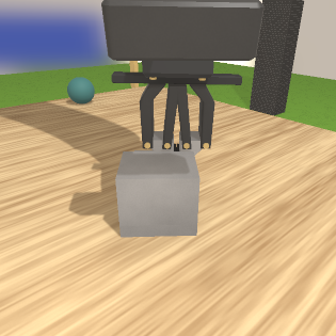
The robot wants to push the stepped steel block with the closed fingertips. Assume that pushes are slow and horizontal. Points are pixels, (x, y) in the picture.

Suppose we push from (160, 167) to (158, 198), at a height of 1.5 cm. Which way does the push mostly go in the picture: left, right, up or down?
down

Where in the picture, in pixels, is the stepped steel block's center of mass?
(159, 185)

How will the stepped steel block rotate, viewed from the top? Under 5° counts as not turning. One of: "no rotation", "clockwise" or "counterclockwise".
no rotation
